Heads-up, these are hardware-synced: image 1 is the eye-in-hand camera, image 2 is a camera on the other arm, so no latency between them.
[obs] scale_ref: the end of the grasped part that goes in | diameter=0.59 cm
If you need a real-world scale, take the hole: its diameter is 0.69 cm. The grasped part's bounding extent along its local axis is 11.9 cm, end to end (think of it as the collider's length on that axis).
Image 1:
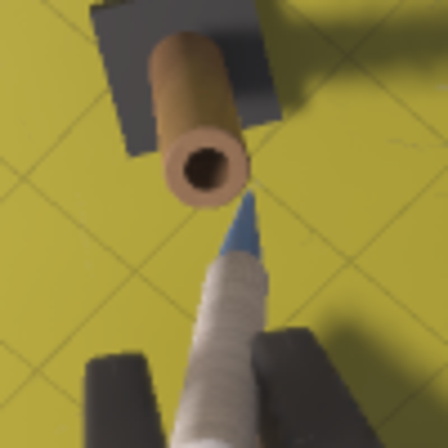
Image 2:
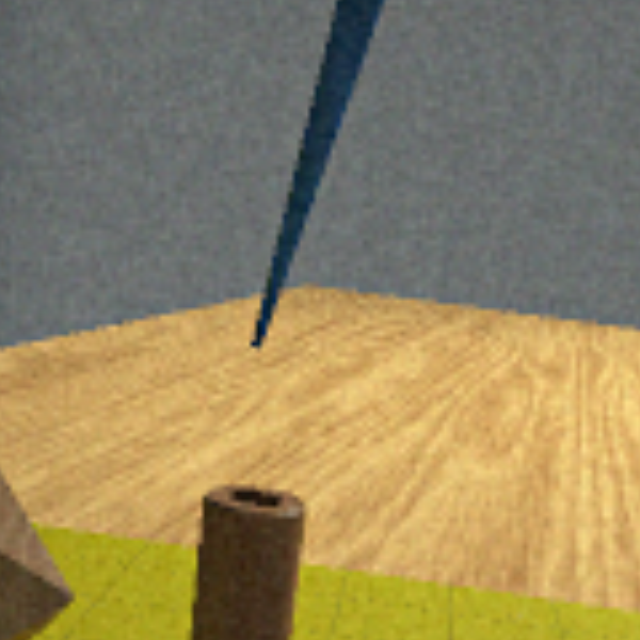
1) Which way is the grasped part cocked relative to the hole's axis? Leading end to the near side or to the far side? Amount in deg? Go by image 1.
Far side, 10.6°

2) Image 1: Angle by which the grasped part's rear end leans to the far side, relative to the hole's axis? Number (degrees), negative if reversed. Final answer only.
-10.6

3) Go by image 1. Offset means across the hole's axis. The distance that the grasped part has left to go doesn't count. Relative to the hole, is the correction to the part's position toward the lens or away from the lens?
Away from the lens

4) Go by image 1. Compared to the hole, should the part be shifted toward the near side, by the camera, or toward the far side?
Toward the far side, 2.0 mm.
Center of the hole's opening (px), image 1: [207, 169]
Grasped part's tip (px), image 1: [249, 193]
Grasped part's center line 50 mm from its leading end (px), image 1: [237, 278]
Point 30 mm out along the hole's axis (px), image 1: [222, 245]
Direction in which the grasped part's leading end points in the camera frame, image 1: [0.22, -0.18, 0.96]
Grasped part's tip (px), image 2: [256, 346]
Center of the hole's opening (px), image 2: [255, 498]
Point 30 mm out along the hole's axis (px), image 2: [283, 244]
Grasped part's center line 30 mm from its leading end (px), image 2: [339, 72]
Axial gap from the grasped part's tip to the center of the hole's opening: 18.7 mm
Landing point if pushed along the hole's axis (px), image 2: [239, 507]
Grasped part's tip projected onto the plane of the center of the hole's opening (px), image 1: [238, 149]

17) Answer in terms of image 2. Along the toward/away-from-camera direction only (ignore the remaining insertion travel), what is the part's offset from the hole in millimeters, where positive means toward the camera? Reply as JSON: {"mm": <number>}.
{"mm": 5.0}

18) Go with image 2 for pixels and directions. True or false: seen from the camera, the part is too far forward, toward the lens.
True

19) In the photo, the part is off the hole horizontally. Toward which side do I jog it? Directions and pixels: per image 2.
The right side

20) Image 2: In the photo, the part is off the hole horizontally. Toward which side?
The left side
